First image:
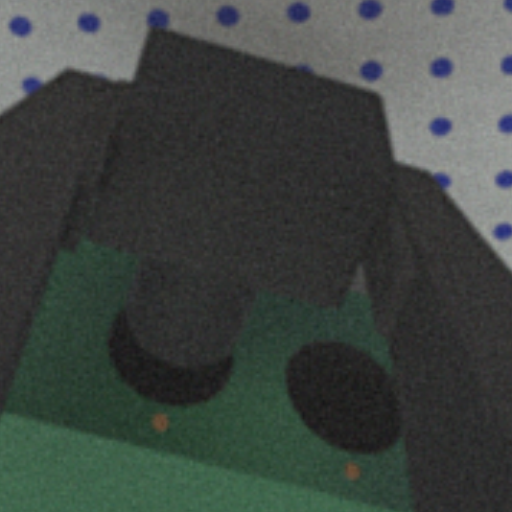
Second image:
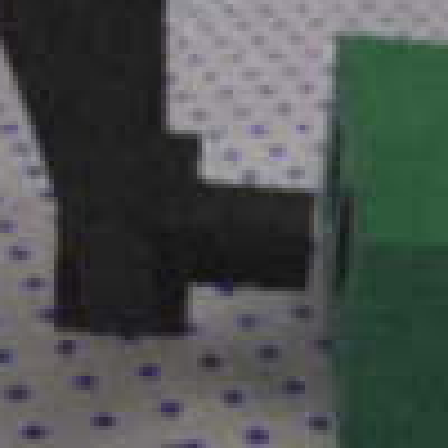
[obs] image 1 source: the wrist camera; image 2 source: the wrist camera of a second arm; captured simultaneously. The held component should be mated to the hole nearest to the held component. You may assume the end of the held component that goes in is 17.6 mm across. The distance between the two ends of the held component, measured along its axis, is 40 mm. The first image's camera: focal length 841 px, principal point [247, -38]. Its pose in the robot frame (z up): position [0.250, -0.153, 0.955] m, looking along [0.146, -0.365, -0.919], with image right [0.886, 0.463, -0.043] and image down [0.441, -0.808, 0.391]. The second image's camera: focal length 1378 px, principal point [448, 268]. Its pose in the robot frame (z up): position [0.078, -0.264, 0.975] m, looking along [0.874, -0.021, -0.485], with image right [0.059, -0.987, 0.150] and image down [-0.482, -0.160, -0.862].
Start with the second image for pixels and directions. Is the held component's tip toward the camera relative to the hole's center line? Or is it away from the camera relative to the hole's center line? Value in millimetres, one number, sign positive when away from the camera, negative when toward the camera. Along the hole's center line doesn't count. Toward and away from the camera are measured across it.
0.3

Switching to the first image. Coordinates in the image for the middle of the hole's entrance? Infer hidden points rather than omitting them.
[171, 347]

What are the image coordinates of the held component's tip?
[182, 318]

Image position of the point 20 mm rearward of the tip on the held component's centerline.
[221, 215]

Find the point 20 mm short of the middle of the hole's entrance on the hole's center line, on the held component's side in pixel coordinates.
[208, 248]

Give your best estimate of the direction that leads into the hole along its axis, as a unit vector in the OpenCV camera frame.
[-0.30, 0.87, 0.39]

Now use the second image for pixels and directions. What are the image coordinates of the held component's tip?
[309, 241]

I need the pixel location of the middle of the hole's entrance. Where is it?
[343, 241]

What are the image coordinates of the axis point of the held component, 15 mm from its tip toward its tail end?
[220, 234]

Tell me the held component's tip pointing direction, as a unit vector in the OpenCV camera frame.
[0.98, 0.08, 0.17]

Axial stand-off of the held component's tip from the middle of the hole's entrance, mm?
5.7 mm

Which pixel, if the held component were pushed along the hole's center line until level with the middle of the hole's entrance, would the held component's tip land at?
[342, 244]

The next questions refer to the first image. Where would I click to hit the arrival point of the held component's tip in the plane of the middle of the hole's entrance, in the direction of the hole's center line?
[171, 345]

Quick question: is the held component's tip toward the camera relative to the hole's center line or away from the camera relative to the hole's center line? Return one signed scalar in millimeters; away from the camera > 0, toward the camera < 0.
0.5

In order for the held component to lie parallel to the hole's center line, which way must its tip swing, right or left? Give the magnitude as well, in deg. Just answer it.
0 degrees

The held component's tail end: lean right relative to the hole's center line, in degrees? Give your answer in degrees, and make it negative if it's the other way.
0
